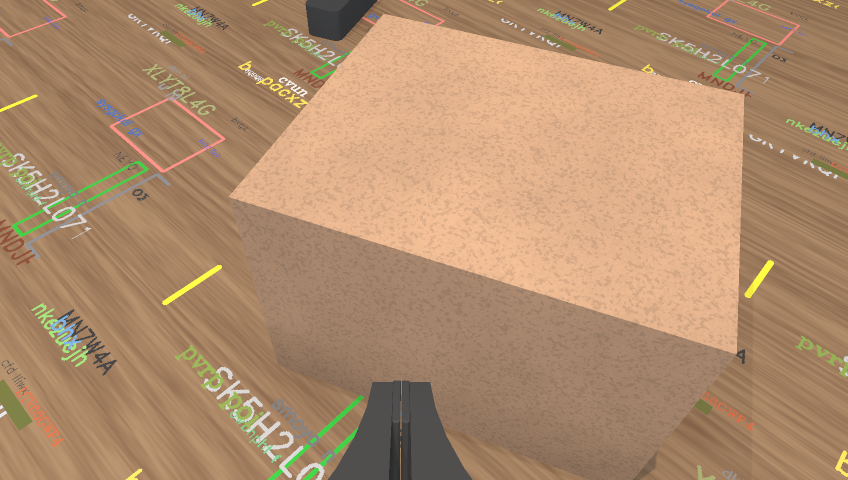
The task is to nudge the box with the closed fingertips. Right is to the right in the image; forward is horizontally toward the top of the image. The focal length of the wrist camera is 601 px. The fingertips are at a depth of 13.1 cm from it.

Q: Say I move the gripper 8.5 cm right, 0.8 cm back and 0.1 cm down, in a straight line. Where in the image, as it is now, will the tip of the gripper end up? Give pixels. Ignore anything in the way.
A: (796, 450)

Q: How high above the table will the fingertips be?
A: 7.2 cm

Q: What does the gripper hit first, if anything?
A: Nothing
